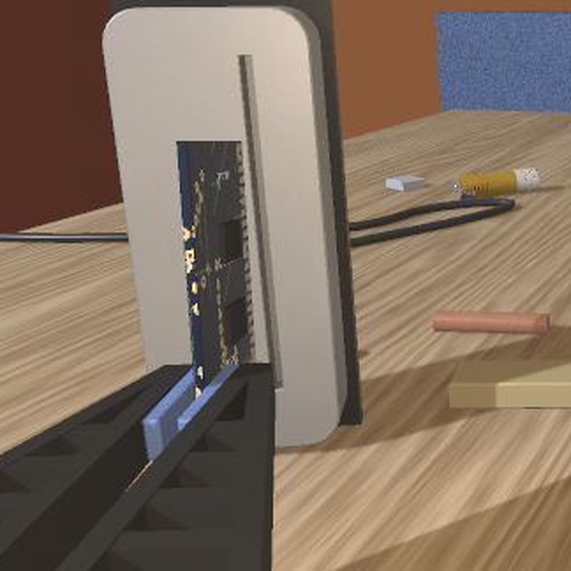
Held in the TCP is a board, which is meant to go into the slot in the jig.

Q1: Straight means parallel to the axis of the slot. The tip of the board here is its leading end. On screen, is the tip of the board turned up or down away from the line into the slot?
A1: down
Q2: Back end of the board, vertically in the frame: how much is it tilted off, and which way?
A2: 8.4°, up
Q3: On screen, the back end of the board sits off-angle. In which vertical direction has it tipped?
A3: Up
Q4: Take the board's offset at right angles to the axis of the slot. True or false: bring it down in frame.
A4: False
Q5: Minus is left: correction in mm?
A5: -7 mm
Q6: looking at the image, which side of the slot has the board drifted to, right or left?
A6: right
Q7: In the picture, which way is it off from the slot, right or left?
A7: right
